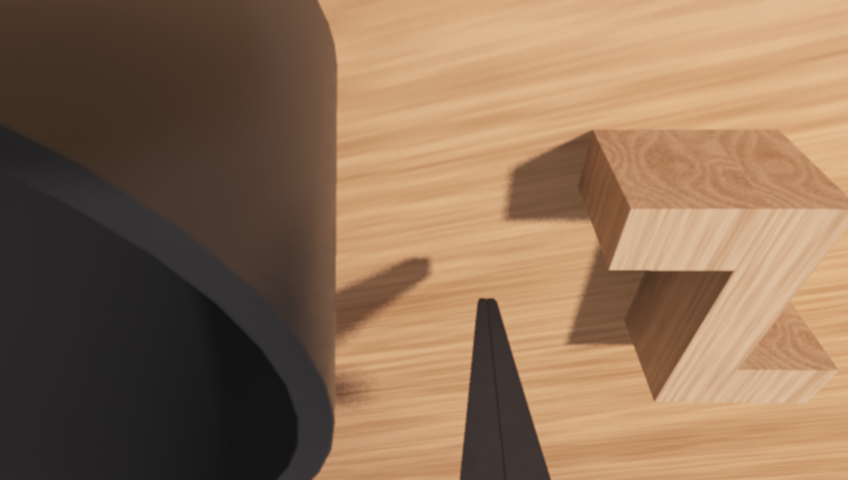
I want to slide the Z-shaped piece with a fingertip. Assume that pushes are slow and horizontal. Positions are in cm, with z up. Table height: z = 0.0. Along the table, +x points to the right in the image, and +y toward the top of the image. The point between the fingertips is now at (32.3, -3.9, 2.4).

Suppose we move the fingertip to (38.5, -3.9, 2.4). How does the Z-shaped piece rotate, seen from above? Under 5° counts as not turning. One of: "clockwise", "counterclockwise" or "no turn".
no turn
